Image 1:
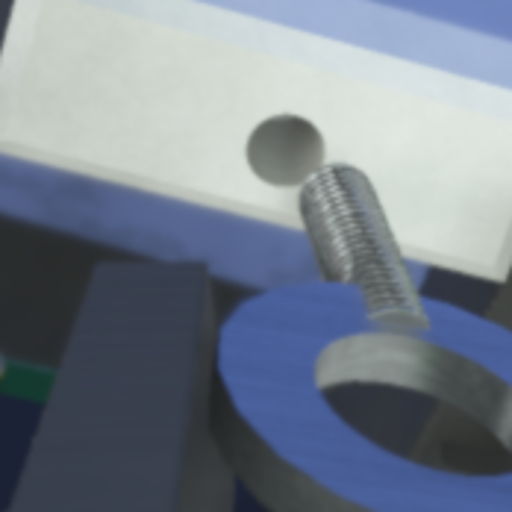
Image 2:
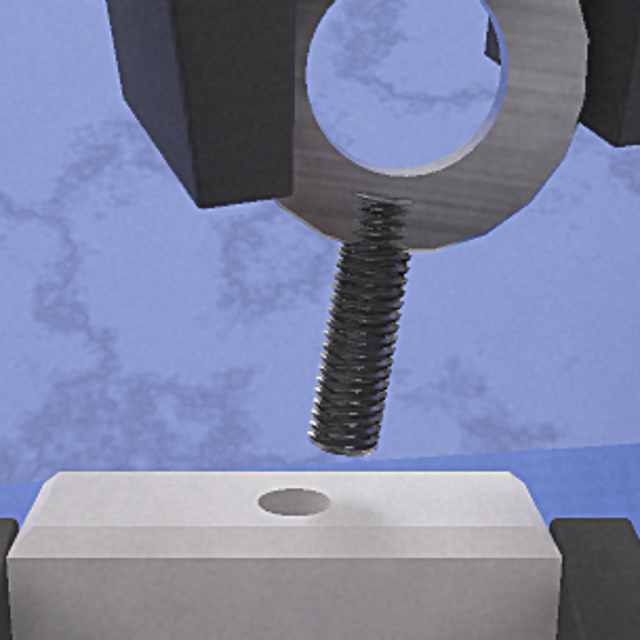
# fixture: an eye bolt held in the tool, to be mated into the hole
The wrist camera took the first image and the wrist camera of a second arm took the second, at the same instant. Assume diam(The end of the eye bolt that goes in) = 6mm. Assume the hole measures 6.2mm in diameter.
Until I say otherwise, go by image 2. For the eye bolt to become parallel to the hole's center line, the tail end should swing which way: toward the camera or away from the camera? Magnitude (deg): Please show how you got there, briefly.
If it were straight, the eye bolt would be seen about 71° from end-on
It's seen about 69° from end-on
Its tail end leans 71 - 69 = 2° toward the camera, so its tip points away from the camera
Final answer: away, 2°

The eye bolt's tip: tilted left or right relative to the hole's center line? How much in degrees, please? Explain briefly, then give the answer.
Tip at [342, 443]
30 mm back along its center line: [405, 69]
If it were straight, that would be at [348, 64]
The difference has a component of 56.8 px right
At about 13.51 px/mm, that's 56.8 / 13.51 = 4.2 mm
Its tail end leans asin(4.2 / 30) = 8° that way, so its tip points left
Final answer: left, 8°

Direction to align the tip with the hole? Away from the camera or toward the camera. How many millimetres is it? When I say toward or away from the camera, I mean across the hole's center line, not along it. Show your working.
Image 2: tip at [342, 443], hole at [294, 502]
Image 1: tip at [335, 196], hole at [285, 150]
Let g be the gap along the axis, d the offset away from image 2's camera, and s the offset to the right in image 2
s ≈ 3.9 mm
In image 2 it looks 4.8 mm out along the axis: 0.93 g + 0.37 d - 0.01 s = 4.8
In image 1 it looks 3.7 mm out along the axis: 0.38 g - 0.85 d + 0.36 s = 3.7
Solving: g = 5.3 mm, d = -0.3 mm
Final answer: away, 0.3 mm

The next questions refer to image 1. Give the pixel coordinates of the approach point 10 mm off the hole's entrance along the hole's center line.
[289, 202]

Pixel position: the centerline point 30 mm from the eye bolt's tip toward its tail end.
[421, 427]

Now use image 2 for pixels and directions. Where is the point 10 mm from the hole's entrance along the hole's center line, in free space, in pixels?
[294, 387]

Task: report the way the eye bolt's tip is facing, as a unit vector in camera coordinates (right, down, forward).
[-0.14, 0.93, 0.35]

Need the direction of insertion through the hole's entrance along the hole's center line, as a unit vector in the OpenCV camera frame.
[0.00, 0.95, 0.31]

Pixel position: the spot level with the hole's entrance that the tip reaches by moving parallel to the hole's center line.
[341, 504]

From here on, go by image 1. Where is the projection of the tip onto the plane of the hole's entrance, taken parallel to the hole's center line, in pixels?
[331, 168]
